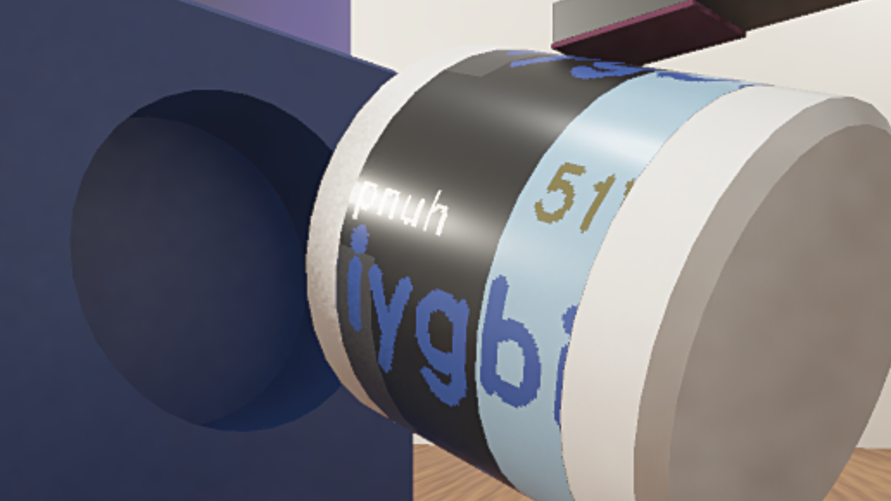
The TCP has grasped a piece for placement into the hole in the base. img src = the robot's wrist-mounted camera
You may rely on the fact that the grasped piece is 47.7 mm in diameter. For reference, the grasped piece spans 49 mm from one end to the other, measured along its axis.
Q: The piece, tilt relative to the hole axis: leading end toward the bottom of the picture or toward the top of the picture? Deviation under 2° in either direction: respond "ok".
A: Up
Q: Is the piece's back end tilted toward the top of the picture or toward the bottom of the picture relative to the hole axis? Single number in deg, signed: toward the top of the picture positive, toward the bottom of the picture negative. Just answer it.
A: -18
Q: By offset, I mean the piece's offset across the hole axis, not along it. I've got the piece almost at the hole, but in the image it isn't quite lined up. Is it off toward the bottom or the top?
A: bottom
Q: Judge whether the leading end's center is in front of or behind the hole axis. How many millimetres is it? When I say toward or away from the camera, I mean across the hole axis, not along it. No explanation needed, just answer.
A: 1 mm behind
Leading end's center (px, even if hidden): [460, 242]
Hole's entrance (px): [246, 263]
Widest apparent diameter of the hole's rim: 348 px
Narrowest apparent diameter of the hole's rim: 301 px
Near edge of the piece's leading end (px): [312, 260]
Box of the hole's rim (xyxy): [72, 90, 378, 430]
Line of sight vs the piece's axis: 44°
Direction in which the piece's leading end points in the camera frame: [-0.73, -0.32, 0.60]
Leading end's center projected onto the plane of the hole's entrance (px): [253, 271]
